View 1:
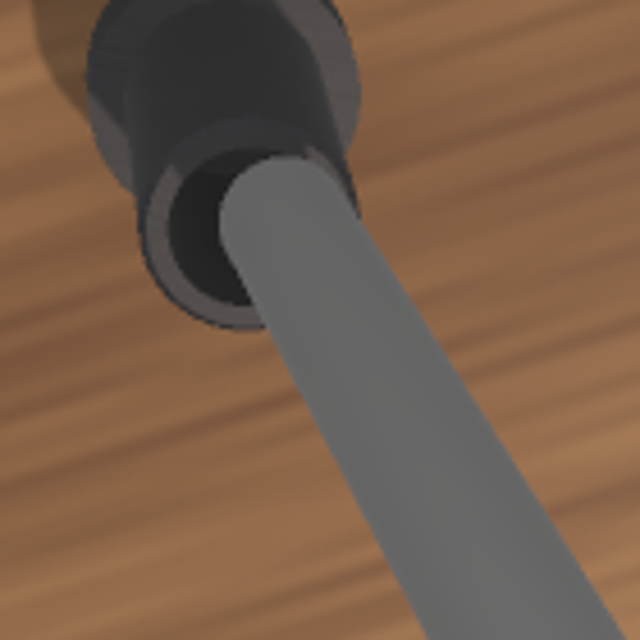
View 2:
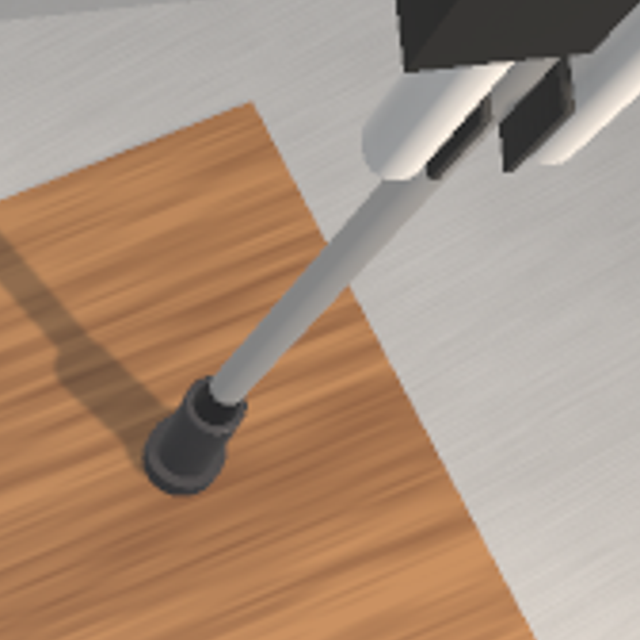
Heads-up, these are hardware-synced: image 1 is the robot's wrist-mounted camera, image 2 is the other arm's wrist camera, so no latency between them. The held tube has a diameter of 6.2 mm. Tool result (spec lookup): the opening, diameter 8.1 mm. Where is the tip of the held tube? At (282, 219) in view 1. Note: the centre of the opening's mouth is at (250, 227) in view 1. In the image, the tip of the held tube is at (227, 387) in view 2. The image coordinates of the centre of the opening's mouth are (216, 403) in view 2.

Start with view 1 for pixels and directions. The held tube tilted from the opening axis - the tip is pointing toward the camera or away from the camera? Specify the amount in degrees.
toward, 1.6°

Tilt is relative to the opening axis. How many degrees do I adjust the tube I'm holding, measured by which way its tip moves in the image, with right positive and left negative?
6.7°

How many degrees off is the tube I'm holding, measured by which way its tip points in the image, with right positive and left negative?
-6.7°

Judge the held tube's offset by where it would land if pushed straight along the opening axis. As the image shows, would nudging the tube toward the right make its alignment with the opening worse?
Yes

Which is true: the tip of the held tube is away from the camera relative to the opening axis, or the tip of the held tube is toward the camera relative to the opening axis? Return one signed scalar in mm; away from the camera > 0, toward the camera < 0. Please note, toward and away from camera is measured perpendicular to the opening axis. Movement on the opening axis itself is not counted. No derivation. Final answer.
-1
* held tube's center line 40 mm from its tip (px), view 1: (489, 579)
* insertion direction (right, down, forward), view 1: [-0.04, -0.14, 0.99]
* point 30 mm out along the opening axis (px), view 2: (267, 322)
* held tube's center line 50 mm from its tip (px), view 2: (366, 233)
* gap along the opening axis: 3 mm
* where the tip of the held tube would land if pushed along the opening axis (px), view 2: (222, 395)
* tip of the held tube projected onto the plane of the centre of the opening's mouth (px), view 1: (278, 198)

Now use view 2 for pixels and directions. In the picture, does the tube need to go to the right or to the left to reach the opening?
It needs to go to the left.

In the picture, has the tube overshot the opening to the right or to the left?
It has overshot to the right.
